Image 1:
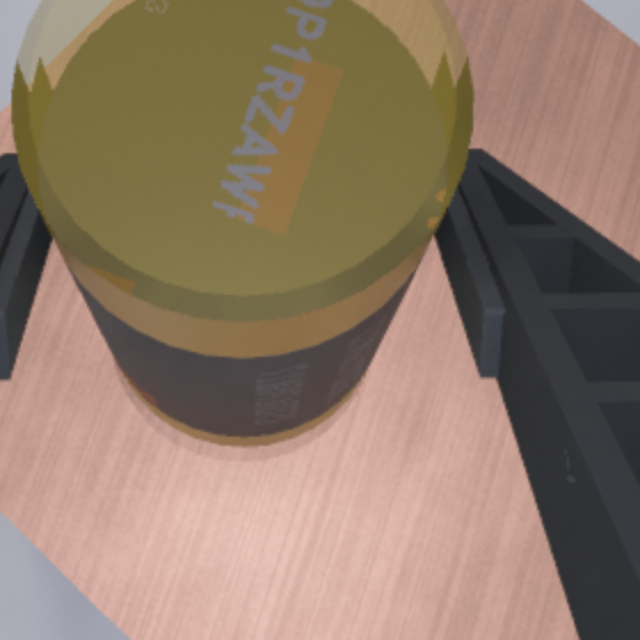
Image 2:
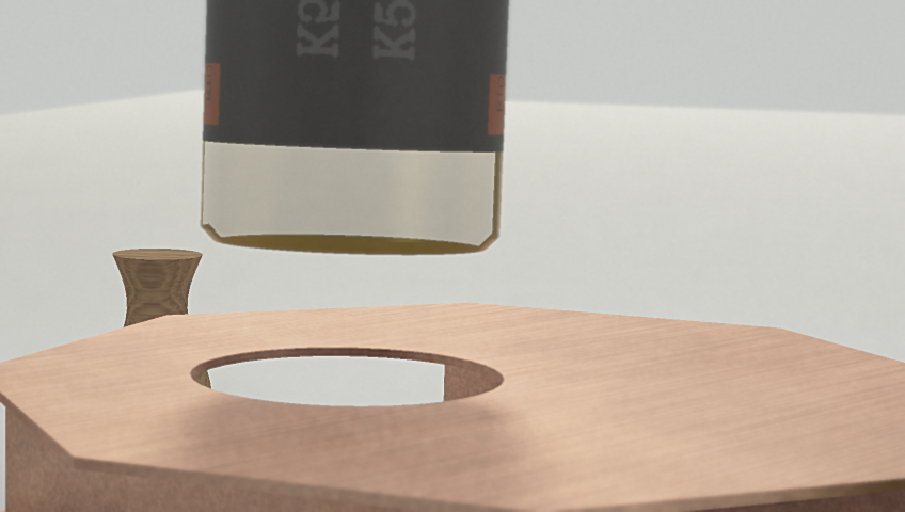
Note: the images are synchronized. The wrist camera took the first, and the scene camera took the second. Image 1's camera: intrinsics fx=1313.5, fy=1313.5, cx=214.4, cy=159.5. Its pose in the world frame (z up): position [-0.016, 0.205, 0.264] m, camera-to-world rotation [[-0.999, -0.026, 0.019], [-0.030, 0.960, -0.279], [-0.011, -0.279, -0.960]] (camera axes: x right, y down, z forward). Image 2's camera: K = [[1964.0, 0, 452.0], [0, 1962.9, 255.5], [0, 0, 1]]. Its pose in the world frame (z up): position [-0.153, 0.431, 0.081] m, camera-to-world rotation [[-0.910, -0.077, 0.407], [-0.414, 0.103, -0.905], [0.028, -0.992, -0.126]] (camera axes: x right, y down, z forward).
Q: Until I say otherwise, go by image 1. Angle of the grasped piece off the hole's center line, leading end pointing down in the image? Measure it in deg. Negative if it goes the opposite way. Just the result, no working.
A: 3
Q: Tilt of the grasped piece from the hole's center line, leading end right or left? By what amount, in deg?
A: Right, 1°
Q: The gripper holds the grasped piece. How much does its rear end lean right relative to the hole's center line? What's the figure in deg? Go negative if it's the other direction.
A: -1
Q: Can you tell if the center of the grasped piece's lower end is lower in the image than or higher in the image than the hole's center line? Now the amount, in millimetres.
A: Lower, 0.5 mm
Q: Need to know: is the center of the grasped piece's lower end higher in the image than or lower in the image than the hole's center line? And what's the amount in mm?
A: Lower, 0.5 mm
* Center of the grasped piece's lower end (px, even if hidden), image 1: (243, 311)
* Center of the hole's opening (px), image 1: (241, 327)
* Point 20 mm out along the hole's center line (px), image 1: (242, 308)
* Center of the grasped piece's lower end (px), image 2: (350, 243)
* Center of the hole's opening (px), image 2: (347, 374)
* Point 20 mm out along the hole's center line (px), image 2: (350, 244)
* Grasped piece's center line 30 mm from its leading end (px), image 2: (356, 45)
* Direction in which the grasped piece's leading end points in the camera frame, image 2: [-0.04, 1.00, 0.07]
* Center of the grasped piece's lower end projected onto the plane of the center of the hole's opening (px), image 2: (347, 375)
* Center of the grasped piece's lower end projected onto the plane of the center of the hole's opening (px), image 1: (242, 330)
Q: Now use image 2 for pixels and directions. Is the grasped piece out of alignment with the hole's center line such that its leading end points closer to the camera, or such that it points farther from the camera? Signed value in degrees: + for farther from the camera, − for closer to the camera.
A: -3
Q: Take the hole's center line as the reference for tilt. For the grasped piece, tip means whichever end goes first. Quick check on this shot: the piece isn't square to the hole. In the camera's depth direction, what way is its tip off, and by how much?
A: Toward the camera, 3°
